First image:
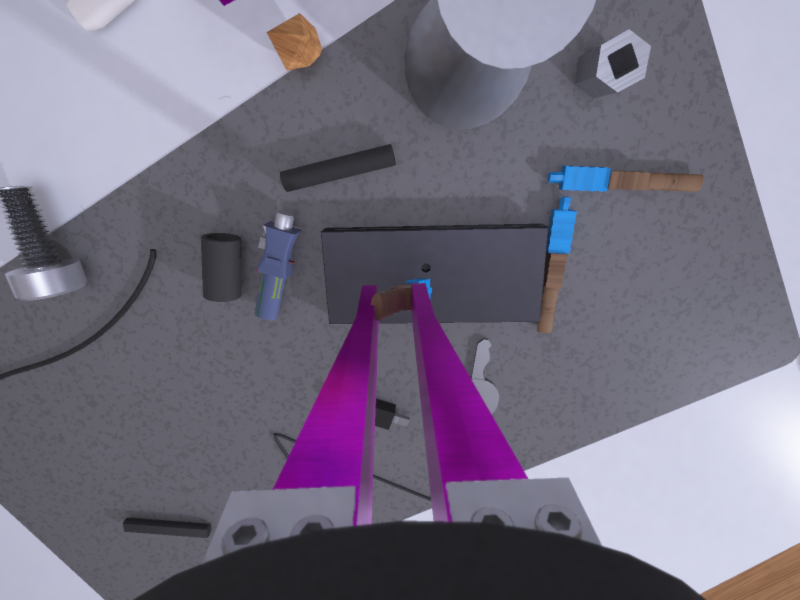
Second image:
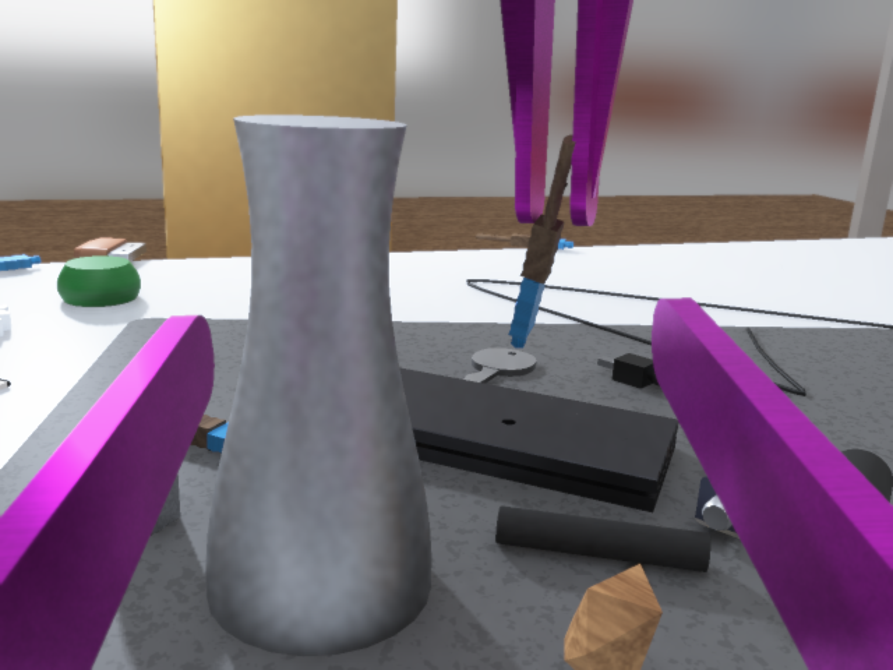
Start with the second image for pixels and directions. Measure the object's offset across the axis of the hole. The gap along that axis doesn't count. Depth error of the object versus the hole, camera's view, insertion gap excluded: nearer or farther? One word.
farther
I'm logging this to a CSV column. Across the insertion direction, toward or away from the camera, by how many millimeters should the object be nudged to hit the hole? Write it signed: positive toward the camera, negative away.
3
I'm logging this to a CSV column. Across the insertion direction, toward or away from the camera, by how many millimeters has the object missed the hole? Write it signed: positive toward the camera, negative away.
-3
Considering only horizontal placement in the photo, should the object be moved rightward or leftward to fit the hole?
It should be moved leftward.
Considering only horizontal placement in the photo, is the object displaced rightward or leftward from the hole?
It's displaced rightward.
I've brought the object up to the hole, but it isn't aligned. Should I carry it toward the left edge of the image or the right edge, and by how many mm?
The left edge, 1 mm
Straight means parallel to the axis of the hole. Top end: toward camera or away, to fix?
away
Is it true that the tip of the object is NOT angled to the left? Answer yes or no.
no
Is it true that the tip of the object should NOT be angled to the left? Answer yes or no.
yes
